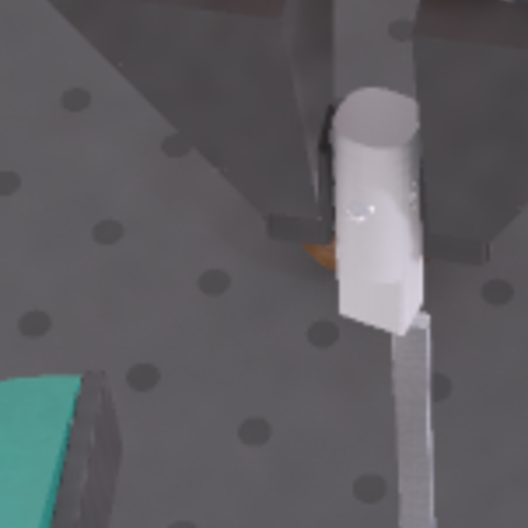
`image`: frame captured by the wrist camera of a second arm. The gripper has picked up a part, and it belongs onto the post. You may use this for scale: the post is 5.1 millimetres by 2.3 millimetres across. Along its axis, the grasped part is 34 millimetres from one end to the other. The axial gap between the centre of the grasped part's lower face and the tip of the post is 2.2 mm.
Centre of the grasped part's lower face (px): [381, 308]
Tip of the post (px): [410, 319]
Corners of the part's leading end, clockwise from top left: [359, 280], [423, 302], [403, 337], [338, 315]
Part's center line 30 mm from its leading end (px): [378, 145]
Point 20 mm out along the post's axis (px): [407, 230]
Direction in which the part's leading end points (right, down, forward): [-0.04, 0.62, 0.79]
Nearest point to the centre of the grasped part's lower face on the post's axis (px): [410, 309]
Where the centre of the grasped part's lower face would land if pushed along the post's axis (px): [381, 318]
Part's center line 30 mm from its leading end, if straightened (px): [372, 168]
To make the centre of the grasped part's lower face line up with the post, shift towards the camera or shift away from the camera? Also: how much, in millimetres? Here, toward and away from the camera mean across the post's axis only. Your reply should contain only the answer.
0 mm
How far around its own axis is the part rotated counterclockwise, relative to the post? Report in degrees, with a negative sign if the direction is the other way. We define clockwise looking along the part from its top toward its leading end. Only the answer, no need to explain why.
-15
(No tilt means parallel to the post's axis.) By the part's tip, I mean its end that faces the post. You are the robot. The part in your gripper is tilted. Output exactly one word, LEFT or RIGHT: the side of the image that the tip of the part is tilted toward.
LEFT
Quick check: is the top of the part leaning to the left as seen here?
No.
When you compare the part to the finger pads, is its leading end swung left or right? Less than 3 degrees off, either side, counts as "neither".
neither
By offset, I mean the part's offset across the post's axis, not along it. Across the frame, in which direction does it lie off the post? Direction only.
left
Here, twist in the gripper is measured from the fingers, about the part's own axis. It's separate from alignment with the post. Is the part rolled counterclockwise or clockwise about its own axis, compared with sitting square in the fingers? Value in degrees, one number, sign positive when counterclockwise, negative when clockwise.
-15
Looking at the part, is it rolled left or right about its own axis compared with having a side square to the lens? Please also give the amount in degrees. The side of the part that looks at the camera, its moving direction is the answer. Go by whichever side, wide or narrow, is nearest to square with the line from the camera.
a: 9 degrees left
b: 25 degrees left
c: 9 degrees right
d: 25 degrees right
b
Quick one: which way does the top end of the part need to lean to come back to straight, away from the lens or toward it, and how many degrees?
Toward the lens, 7°
